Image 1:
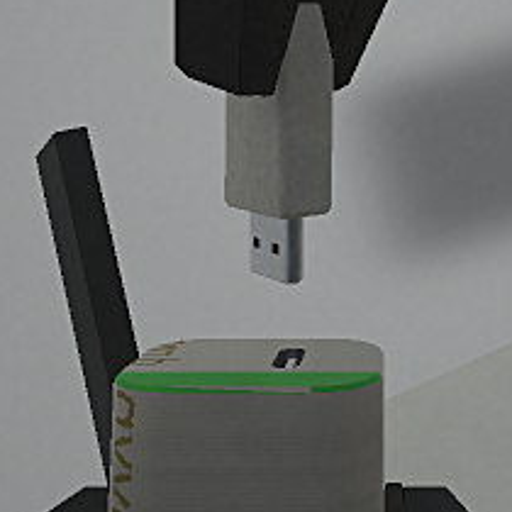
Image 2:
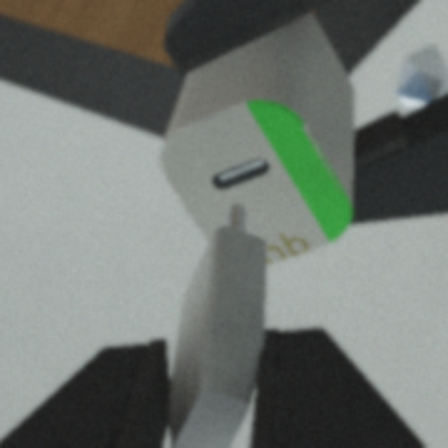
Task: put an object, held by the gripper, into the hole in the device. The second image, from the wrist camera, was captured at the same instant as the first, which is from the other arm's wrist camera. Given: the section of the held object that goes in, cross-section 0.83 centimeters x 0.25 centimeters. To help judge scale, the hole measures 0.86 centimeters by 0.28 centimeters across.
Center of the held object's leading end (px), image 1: [275, 276]
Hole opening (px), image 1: [289, 357]
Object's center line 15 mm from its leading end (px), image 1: [277, 132]
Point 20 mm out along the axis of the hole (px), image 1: [292, 160]
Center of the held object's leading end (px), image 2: [229, 229]
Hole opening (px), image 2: [240, 174]
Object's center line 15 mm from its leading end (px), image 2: [220, 321]
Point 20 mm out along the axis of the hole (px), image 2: [215, 291]
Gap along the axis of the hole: 7.9 mm
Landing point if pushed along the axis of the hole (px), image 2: [238, 186]
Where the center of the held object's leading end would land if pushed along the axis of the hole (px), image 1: [274, 355]
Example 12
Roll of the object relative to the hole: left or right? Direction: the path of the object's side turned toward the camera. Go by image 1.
Right
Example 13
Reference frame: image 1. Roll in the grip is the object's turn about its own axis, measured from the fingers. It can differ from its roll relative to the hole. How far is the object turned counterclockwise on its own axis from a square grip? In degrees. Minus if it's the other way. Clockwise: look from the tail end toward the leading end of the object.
-28
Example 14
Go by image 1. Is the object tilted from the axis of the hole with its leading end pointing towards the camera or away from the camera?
Away
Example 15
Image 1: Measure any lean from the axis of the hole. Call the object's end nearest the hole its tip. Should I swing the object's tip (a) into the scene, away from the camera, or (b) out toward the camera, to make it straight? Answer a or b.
b
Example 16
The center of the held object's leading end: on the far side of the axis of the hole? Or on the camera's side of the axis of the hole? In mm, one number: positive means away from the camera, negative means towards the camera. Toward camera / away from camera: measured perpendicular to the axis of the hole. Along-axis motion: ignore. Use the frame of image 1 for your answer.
+1.5
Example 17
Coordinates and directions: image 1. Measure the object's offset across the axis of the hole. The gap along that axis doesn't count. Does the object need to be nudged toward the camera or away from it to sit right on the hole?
Toward it
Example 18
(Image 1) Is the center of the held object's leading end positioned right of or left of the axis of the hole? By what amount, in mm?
1.5 mm left
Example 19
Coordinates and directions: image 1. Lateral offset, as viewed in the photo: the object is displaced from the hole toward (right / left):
Left
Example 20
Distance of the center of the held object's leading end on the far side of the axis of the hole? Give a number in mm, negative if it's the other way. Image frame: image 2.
+2.1
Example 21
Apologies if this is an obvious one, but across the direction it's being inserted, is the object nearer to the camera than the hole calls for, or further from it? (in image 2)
further
